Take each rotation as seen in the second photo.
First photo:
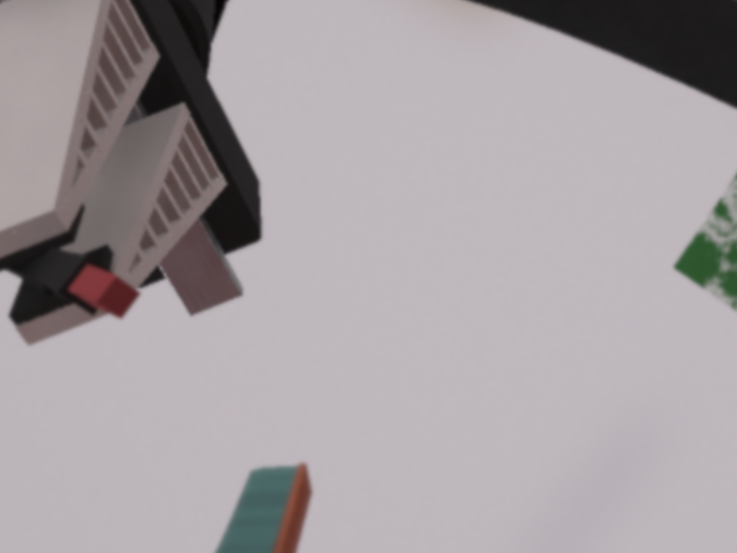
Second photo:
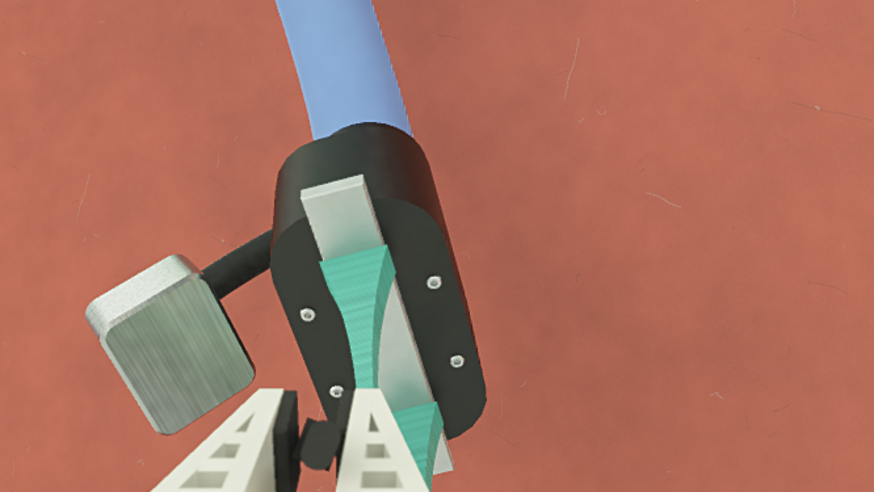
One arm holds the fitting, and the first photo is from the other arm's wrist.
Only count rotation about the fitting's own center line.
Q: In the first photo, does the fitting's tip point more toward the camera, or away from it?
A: Toward
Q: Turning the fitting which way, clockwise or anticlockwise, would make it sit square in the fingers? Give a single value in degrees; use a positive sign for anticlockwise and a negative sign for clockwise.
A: 20.0
